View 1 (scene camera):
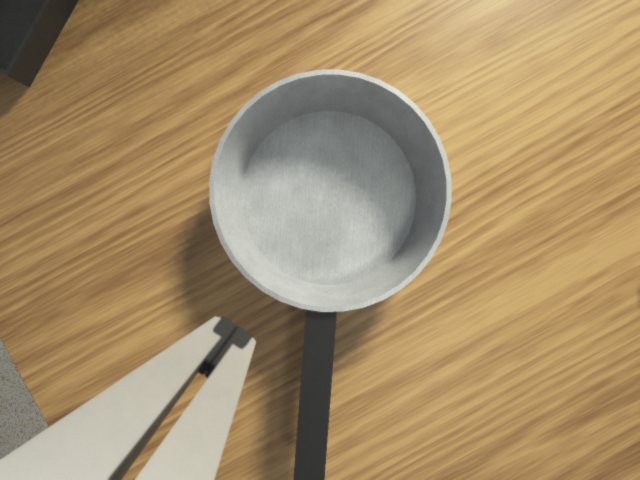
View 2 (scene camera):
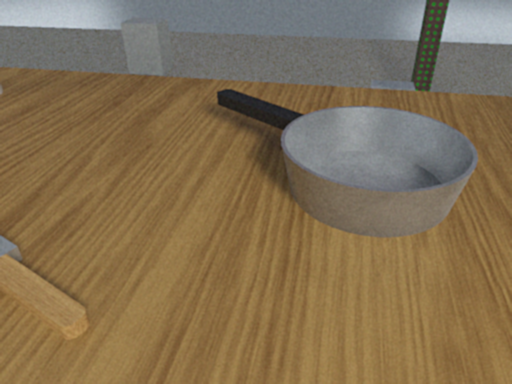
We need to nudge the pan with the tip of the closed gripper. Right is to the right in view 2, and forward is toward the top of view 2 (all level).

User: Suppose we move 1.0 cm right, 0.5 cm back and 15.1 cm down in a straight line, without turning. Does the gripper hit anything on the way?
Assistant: Yes
